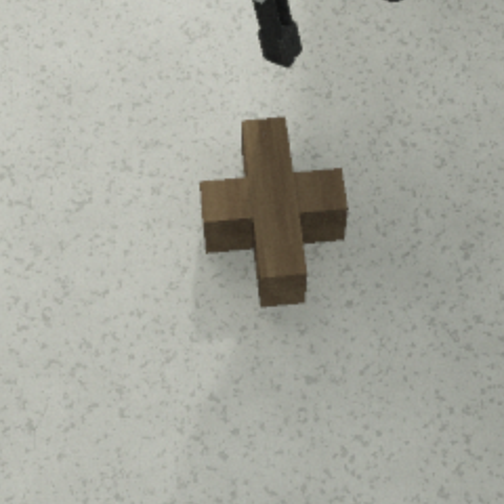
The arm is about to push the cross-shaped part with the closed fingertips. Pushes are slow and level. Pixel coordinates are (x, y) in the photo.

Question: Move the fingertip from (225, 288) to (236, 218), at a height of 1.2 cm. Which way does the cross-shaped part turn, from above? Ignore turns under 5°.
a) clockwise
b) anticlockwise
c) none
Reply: a
